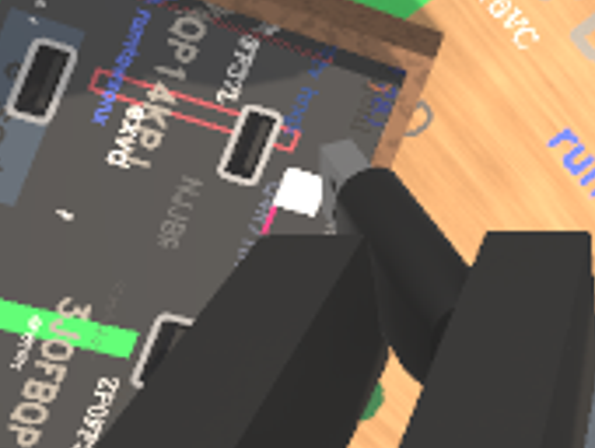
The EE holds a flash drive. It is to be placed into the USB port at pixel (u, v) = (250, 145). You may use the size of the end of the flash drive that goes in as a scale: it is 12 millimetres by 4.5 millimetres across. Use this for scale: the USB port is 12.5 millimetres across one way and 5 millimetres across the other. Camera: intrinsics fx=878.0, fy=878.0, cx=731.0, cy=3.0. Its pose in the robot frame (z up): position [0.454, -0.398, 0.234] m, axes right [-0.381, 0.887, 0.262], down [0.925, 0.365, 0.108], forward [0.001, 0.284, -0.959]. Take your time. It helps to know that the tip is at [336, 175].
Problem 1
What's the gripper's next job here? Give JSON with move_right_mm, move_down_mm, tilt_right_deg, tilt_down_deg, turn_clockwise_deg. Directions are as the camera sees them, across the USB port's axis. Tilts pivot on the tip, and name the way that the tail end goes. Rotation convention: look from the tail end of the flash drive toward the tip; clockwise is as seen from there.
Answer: {"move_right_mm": -21.0, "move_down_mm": 4.3, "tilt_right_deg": -27, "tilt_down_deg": -18, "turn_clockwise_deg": 24}
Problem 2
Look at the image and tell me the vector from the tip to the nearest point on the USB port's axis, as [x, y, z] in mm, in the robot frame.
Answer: [12.2, -17.6, 0.0]
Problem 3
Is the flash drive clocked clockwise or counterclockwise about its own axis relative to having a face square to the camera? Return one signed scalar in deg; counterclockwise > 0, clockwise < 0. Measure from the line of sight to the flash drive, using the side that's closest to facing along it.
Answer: -24
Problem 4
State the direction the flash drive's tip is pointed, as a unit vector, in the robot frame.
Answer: [-0.10, -0.53, -0.84]
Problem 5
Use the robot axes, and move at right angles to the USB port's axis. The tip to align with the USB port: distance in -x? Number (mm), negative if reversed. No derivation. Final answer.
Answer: -12
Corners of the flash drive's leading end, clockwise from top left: [318, 145], [350, 137], [352, 204], [322, 213]
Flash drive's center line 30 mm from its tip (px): [421, 296]
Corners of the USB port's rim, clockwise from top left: [249, 109], [277, 118], [251, 180], [223, 172]
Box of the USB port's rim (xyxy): [223, 109, 277, 180]
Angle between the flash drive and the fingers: 41 deg
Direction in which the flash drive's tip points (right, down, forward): [-0.65, -0.38, 0.66]
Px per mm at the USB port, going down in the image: 5.3
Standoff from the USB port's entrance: 39 mm
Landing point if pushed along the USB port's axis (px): [370, 115]
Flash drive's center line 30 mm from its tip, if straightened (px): [292, 252]
